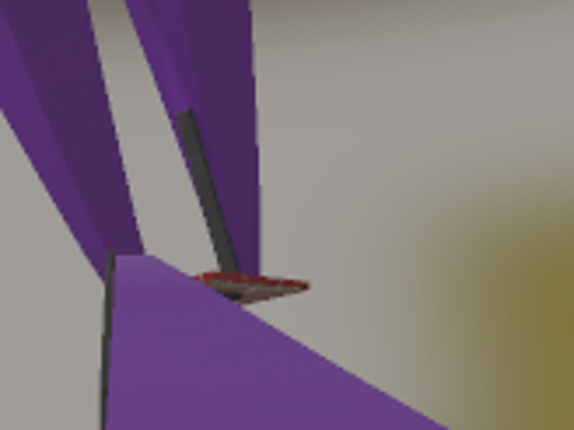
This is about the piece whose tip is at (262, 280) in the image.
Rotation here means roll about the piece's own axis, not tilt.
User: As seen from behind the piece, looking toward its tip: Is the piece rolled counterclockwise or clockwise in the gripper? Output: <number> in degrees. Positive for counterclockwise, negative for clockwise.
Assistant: +20
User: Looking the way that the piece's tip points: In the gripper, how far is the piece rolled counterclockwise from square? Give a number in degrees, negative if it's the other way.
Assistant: +20
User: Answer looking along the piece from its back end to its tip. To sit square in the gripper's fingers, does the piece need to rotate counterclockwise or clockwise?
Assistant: Clockwise
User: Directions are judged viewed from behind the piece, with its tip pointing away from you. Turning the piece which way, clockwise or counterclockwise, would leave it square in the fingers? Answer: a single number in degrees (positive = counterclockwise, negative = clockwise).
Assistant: -20
